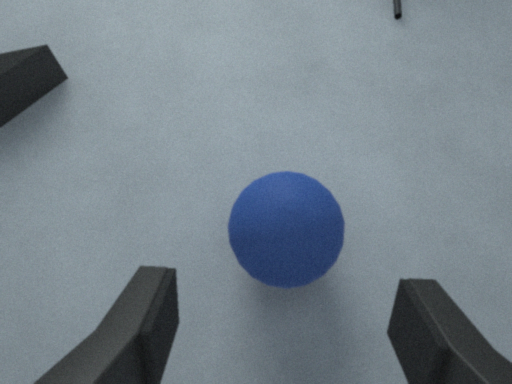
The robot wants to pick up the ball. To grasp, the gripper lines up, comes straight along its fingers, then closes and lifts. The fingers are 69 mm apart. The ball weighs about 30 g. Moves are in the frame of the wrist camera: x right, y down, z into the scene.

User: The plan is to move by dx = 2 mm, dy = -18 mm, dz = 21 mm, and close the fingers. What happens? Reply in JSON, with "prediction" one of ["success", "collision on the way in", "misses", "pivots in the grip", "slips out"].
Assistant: {"prediction": "success"}

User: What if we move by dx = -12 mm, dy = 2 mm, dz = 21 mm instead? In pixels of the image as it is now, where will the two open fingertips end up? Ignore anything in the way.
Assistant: (159, 284) and (339, 293)

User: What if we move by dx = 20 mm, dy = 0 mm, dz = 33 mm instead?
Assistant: (243, 272) and (408, 279)

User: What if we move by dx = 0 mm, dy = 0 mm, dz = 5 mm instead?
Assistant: (181, 291) and (386, 301)
